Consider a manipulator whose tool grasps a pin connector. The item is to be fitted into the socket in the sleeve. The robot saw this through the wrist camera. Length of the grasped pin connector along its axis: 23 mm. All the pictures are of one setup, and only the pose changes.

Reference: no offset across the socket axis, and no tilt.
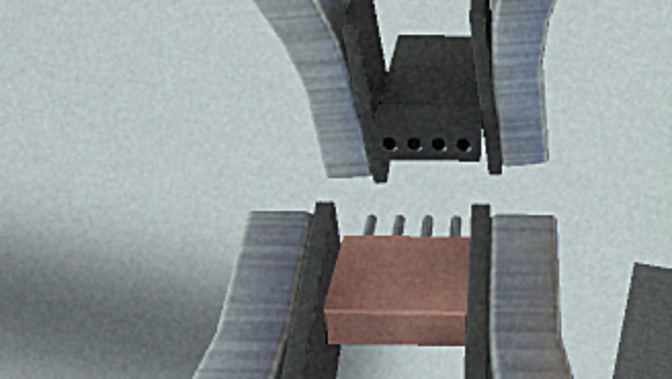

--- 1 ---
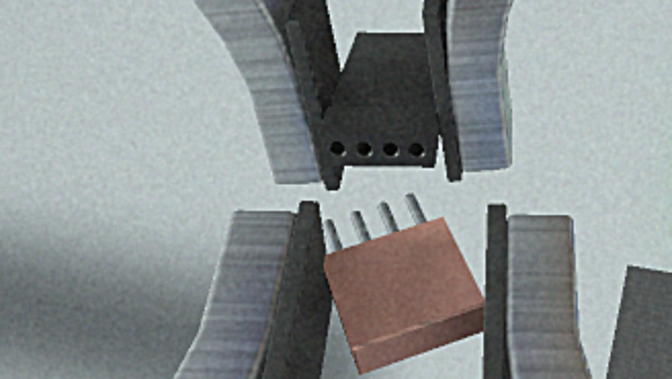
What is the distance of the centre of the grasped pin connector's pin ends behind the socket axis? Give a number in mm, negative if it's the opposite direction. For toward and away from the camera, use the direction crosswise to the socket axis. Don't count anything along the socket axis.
+2.0

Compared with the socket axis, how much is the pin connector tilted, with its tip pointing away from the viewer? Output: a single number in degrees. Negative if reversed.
-4

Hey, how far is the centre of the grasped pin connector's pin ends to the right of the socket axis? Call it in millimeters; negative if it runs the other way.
+0.9

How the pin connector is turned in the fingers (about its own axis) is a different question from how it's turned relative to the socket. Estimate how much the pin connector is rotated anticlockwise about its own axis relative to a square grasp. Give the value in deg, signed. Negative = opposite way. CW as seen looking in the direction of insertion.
+7

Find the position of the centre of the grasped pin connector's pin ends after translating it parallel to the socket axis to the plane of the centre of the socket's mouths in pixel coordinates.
[380, 164]

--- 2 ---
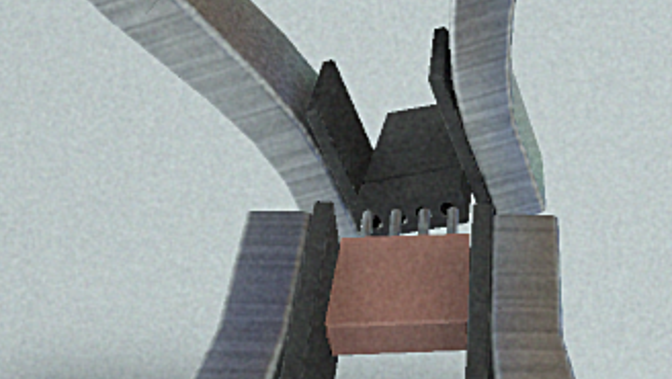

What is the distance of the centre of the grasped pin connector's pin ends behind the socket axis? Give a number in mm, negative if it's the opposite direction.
-7.0

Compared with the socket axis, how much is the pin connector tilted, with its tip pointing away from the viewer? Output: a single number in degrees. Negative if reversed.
-9

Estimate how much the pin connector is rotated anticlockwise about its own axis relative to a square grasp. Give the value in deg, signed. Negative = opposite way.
+3

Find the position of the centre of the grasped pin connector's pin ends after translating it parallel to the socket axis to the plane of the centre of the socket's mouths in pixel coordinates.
[420, 171]

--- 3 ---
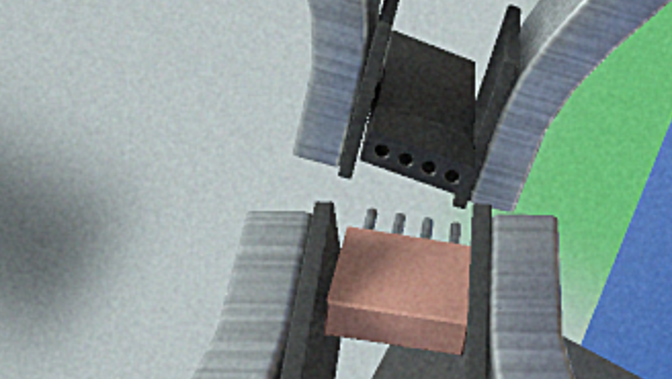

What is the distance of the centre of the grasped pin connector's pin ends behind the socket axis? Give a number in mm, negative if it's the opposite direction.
-1.6

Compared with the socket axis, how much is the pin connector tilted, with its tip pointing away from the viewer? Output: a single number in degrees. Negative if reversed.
+1

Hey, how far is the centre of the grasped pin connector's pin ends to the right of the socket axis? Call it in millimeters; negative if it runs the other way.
+0.4

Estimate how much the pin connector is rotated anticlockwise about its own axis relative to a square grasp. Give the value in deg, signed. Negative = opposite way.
-10

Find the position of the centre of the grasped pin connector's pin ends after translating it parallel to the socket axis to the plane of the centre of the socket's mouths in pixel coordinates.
[421, 154]

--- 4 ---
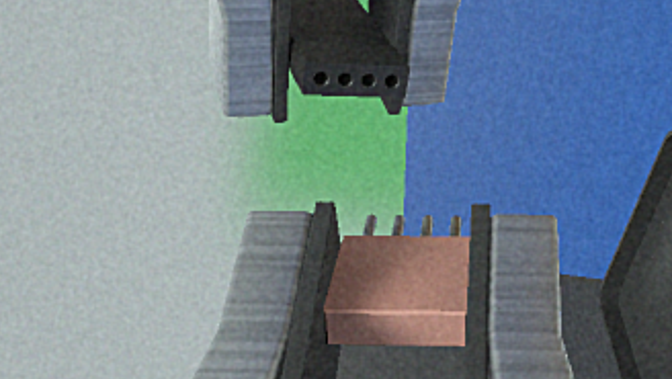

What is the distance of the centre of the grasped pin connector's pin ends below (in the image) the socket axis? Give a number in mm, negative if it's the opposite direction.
+6.0

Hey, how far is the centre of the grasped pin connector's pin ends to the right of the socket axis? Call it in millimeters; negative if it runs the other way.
-0.9

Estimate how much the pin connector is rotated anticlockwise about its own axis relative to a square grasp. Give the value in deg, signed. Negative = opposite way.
0

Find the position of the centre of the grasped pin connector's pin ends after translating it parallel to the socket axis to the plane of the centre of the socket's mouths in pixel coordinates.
[353, 119]

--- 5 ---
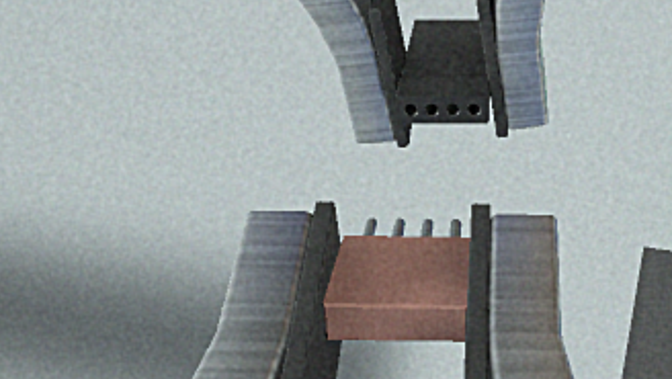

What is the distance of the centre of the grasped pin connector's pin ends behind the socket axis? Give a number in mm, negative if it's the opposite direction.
-5.0

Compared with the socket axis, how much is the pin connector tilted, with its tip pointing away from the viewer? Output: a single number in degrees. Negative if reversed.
+3

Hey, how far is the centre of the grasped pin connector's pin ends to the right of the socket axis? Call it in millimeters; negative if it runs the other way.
-1.5

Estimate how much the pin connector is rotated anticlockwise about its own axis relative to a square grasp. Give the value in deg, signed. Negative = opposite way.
0

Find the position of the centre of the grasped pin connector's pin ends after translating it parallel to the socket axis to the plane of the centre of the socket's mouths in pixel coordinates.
[437, 81]

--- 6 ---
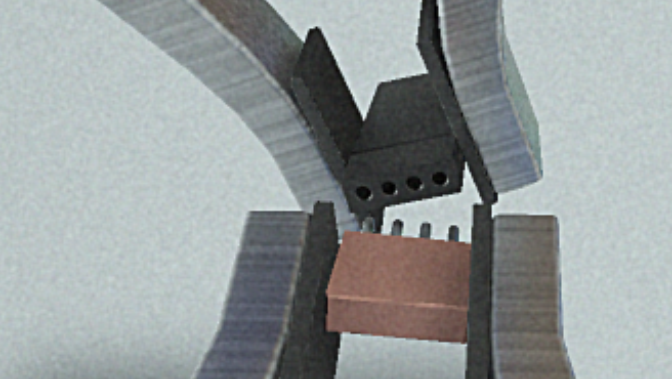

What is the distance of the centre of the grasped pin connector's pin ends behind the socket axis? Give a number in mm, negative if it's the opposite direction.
+0.1

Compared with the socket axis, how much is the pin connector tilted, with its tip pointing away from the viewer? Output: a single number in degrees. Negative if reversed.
+2

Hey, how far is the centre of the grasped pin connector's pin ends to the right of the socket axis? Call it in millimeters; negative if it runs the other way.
+2.5

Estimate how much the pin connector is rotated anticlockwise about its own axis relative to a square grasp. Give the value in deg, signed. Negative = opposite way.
-6

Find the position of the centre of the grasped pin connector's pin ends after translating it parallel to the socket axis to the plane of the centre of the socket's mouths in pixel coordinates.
[419, 191]

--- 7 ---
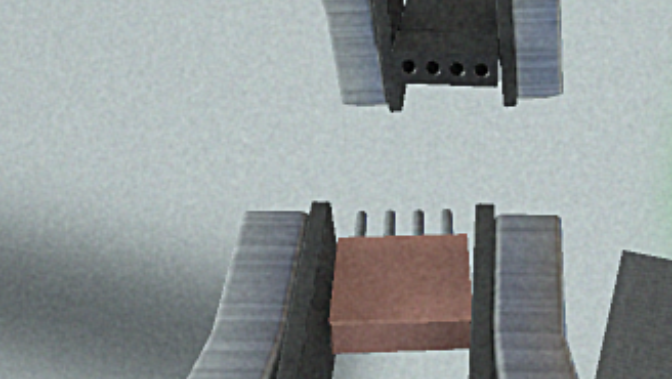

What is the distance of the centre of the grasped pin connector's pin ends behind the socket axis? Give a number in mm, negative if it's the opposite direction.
+8.8

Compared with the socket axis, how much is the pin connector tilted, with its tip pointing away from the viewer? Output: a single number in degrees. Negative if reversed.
-4

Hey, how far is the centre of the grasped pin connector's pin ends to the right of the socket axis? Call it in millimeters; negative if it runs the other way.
-2.1

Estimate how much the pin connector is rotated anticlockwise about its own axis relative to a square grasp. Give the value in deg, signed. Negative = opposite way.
0

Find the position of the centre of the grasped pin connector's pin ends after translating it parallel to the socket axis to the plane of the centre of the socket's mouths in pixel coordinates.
[421, 121]
